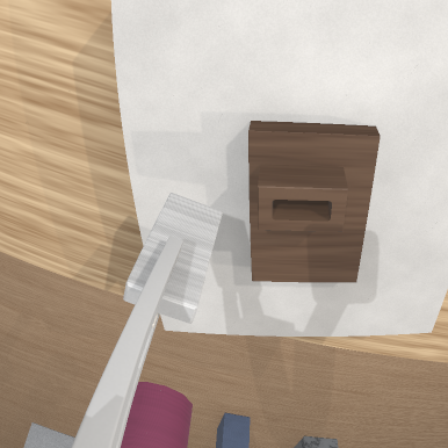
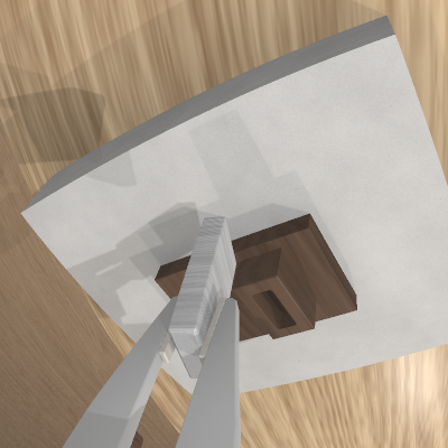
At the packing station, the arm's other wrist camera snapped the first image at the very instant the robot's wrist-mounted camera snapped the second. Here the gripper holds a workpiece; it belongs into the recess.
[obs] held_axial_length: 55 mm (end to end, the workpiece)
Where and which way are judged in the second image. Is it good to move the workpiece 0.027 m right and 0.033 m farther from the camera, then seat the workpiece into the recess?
Not yet. Tilt the workpiece's back end 2° left and 3° farther from the camera, pivoting on its tip. Twist it 20° counterclockwise, as seen from its back end. Then make that move, and slide it straight in.
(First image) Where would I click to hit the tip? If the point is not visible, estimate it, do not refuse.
x=194, y=209
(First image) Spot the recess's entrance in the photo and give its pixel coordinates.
x=301, y=210
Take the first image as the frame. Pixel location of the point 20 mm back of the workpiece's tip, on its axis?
x=183, y=238
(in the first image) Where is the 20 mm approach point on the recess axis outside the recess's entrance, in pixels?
x=303, y=242
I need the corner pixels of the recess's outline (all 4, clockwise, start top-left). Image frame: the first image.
x=272, y=199, x=332, y=201, x=330, y=221, x=272, y=219
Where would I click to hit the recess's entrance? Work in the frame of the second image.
x=274, y=310
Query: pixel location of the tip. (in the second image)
x=220, y=240
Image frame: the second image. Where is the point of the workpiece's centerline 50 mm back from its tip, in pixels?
x=195, y=344
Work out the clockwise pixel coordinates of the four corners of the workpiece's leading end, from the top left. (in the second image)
x=206, y=218, x=224, y=216, x=234, y=261, x=217, y=262
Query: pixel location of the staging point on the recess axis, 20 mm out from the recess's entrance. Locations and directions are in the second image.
x=269, y=347
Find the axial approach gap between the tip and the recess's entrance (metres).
0.002 m
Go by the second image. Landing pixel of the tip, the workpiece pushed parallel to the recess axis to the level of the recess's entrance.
x=221, y=237
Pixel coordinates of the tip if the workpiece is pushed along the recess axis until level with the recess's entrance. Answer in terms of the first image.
x=195, y=206
